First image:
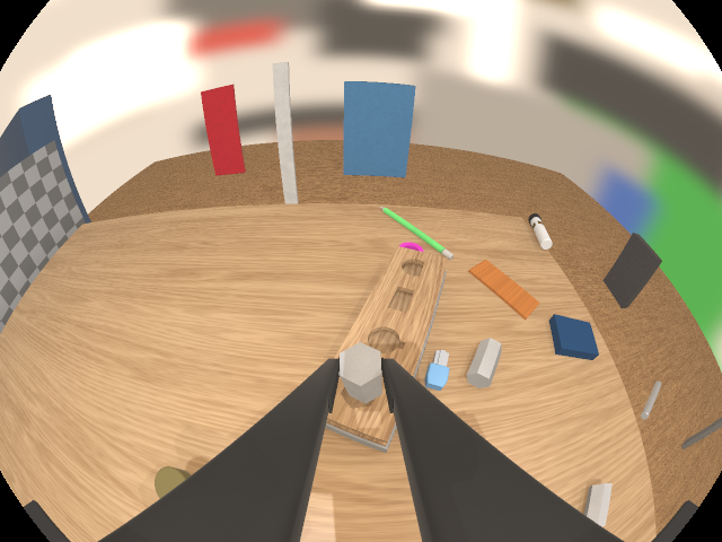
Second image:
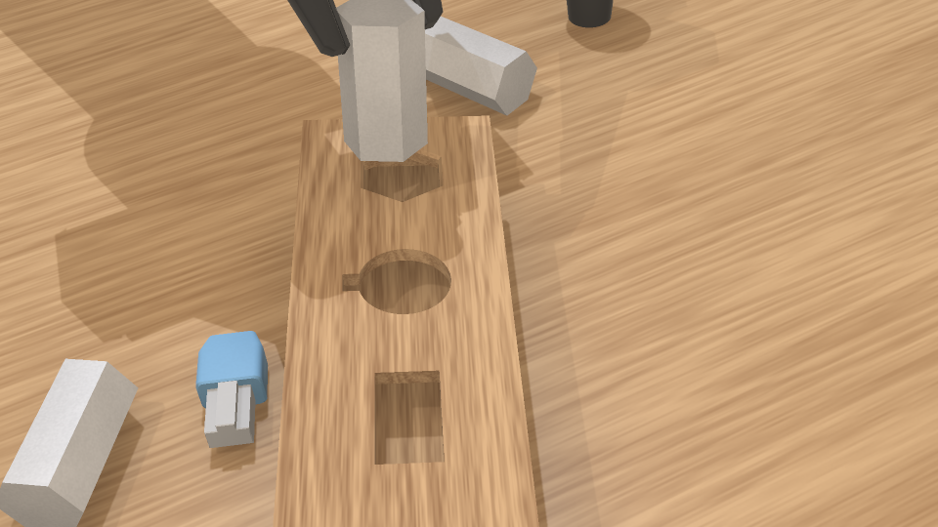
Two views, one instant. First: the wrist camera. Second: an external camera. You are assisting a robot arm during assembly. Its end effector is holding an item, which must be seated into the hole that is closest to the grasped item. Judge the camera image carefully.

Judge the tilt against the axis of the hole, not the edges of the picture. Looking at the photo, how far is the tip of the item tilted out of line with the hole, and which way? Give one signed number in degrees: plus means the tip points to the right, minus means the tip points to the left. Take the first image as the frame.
2.9°

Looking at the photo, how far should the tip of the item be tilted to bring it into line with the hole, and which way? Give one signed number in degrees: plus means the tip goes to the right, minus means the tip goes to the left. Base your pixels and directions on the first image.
-2.9°

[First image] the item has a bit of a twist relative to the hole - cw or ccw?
ccw

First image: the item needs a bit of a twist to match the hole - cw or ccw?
cw

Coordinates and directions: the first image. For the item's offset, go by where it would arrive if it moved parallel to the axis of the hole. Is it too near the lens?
Yes

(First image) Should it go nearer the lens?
No

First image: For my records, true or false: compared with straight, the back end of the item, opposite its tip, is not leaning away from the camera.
True

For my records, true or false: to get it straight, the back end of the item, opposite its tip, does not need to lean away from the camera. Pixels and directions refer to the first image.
False

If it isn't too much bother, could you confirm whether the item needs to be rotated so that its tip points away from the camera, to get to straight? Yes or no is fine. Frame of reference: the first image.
No

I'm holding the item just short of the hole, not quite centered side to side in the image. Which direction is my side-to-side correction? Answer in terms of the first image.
Leftward.

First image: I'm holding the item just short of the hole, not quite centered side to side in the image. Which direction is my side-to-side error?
Rightward.
